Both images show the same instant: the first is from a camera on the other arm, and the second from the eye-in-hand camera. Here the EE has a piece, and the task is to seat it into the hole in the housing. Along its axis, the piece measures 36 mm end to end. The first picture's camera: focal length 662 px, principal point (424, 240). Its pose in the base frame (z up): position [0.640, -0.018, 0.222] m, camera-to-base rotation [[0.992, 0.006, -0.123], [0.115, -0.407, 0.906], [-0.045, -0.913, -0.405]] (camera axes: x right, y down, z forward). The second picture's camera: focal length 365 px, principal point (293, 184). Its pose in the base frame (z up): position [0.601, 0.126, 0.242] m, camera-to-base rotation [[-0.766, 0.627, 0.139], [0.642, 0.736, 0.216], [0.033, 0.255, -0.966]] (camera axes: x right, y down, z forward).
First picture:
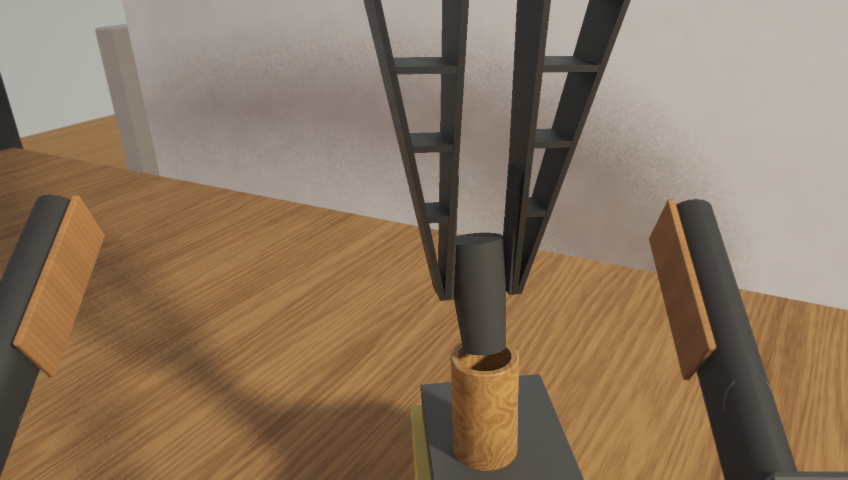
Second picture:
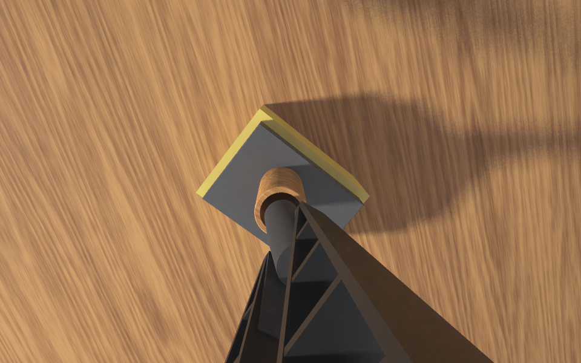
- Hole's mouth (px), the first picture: (484, 355)

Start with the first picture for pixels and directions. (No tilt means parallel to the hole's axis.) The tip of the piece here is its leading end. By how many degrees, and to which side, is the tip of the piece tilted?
4° to the right

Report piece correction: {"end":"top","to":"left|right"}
{"end":"top","to":"right"}
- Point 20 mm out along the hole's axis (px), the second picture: (281, 231)
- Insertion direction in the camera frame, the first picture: [0.04, 0.91, 0.40]
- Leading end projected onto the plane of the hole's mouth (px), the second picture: (281, 213)
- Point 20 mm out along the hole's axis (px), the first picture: (483, 301)

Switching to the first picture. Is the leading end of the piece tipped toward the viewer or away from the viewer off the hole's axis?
Toward

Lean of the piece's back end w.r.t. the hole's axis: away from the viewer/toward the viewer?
Away
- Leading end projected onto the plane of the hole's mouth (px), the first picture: (484, 355)
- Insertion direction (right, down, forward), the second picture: [-0.03, -0.26, 0.97]

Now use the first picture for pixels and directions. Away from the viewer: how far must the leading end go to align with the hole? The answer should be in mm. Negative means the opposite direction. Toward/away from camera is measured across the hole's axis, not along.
-0.1
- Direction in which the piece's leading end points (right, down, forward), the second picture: [-0.23, -0.35, 0.91]
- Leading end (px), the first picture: (484, 347)
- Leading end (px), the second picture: (281, 215)
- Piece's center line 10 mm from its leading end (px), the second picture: (286, 226)
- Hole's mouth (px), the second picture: (281, 212)
